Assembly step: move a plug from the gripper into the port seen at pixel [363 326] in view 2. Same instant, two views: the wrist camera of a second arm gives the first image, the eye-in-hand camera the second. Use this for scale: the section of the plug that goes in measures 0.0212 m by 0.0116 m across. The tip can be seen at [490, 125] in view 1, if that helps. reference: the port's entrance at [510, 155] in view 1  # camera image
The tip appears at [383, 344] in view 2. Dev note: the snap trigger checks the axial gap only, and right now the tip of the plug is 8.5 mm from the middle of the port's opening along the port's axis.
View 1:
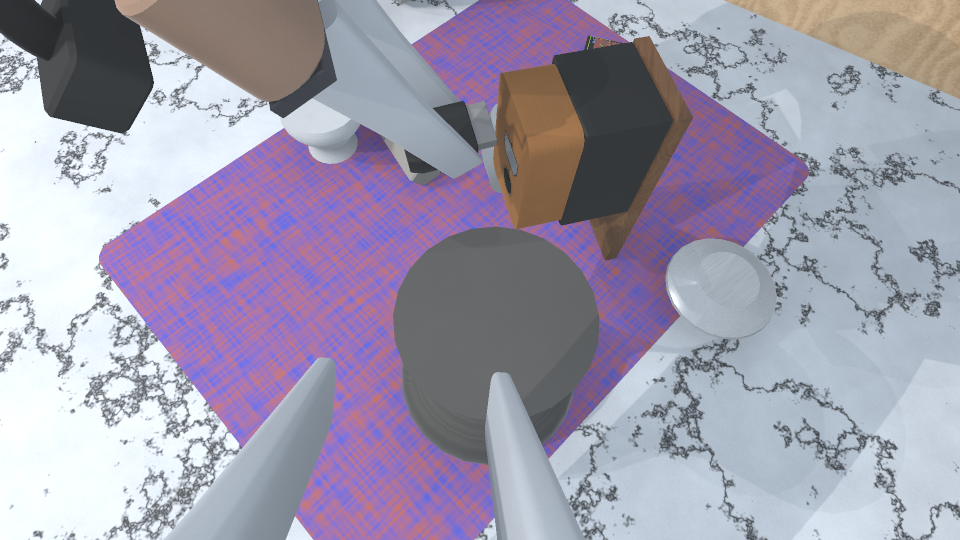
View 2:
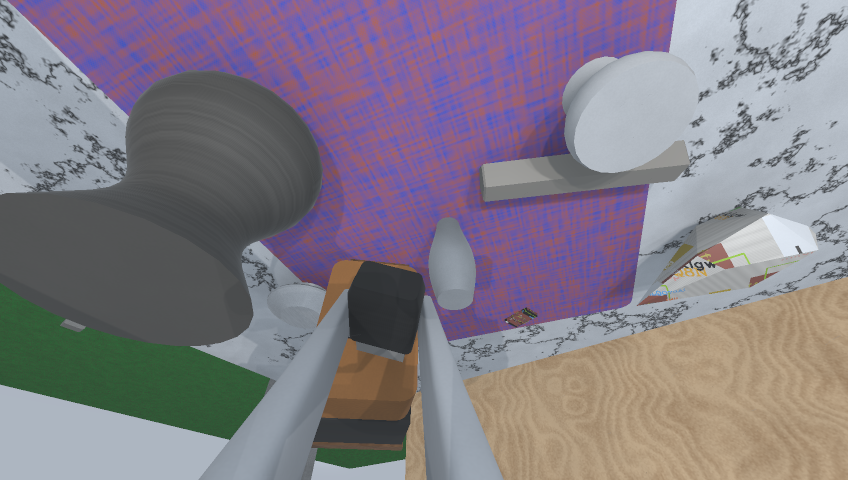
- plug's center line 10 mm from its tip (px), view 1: [470, 130]
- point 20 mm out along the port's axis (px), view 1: [472, 163]
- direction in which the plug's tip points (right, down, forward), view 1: [0.96, -0.26, 0.10]
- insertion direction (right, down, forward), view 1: [0.97, -0.21, 0.13]
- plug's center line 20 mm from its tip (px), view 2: [385, 318]
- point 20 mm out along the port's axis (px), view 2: [364, 303]
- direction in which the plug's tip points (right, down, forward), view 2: [-0.13, 0.75, 0.65]
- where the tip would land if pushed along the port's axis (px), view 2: [382, 353]
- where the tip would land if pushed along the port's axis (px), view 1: [506, 122]

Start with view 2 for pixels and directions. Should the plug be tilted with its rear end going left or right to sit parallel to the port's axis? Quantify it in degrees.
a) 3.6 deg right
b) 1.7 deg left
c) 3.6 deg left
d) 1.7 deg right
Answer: d

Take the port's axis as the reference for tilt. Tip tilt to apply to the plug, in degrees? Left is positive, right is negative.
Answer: +1.7°

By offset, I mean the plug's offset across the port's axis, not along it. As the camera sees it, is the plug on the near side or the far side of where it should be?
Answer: the near side

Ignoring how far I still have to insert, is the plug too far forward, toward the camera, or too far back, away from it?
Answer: It's too far forward.

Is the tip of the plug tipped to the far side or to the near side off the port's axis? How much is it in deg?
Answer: 3.0 deg to the near side

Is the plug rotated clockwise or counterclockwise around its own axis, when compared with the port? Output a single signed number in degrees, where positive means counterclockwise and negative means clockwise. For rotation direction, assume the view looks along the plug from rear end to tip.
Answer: -13.0

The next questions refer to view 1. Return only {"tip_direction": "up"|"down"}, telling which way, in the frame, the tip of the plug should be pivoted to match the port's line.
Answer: {"tip_direction": "down"}

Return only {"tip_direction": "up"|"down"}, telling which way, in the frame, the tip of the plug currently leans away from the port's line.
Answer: {"tip_direction": "up"}
